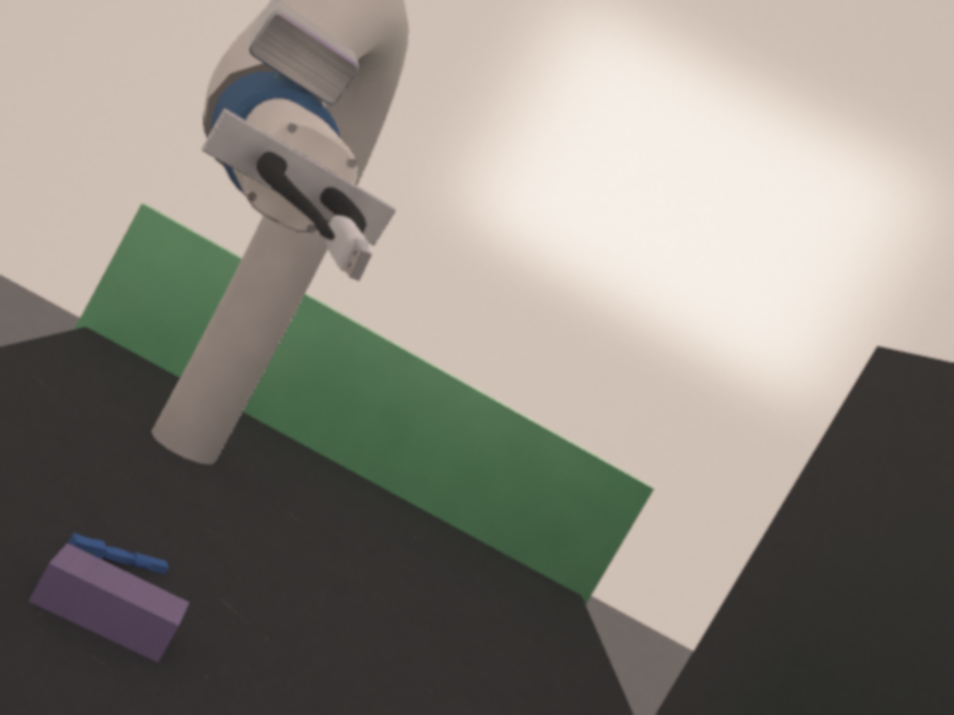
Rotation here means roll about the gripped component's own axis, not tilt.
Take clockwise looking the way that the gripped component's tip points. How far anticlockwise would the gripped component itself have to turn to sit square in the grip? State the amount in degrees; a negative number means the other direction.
7
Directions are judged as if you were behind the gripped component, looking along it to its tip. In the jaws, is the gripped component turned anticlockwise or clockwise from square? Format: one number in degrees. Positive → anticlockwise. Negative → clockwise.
-7
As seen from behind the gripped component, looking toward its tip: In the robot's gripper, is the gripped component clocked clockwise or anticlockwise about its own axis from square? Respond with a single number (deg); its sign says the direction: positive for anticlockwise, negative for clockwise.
-7
